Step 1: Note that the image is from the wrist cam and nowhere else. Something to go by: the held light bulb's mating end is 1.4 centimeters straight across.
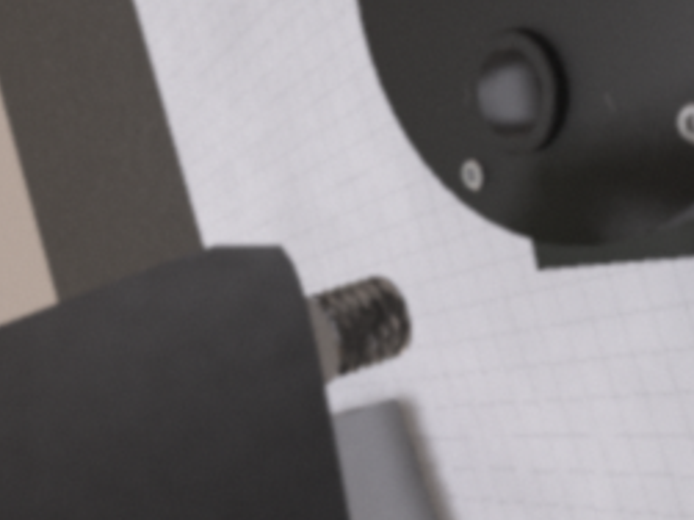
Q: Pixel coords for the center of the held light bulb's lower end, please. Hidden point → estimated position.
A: (389, 314)
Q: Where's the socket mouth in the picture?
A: (508, 93)
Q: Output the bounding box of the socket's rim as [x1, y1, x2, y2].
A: [478, 46, 542, 140]
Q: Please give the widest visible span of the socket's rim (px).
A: 94
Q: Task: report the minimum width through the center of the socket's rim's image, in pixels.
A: 64
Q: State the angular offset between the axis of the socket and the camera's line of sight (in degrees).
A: 48
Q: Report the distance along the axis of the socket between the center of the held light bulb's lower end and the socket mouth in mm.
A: 24 mm
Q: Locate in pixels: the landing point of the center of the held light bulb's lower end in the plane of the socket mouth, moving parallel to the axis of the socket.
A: (499, 279)
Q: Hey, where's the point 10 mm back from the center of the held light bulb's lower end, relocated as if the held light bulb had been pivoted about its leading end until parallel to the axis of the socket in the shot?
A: (337, 331)
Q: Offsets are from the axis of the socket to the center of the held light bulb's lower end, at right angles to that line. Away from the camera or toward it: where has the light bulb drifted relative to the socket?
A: Away from it
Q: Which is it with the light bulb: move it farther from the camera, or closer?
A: Move it closer to the camera, 14 mm.
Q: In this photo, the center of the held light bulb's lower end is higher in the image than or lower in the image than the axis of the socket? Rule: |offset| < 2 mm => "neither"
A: lower
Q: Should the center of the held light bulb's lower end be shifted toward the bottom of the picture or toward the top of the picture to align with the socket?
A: up
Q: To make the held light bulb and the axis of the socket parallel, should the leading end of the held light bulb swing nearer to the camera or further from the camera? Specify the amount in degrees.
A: 2° further
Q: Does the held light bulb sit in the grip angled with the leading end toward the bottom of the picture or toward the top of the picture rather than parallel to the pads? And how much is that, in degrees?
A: 2° up
